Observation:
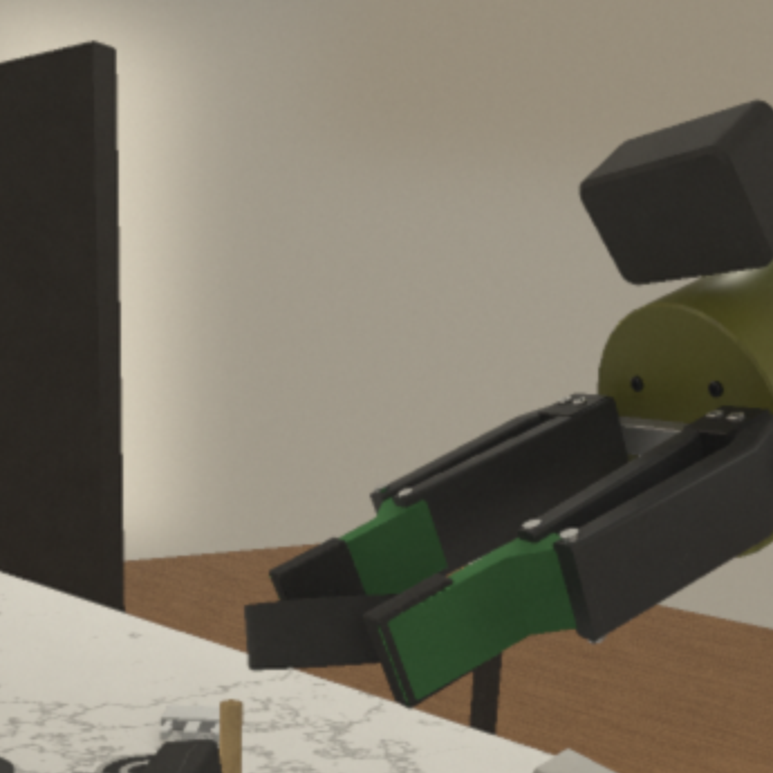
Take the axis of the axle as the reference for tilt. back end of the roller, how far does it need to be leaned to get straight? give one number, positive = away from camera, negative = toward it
-15°
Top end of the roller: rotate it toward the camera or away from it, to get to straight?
Toward
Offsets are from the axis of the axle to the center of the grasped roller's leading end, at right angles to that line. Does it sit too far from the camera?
Yes.
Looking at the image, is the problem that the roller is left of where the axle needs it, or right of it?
It's right of it.
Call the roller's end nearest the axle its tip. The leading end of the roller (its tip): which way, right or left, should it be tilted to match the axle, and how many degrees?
Left, 6°
